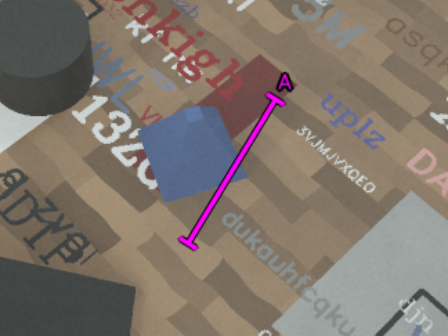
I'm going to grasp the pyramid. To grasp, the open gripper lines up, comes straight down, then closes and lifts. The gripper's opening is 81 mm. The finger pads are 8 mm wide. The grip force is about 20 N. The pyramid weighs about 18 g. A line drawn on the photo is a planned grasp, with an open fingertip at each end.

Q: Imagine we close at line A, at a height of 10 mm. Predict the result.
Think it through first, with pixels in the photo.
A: Open fingertips: (188, 243) and (275, 99)
Way in: clear.
The fingers overlap it by 3 mm from their tips.
They meet a corner or a slope.
That's too steep for friction to hold.
Answer: It slips out as the fingers close.
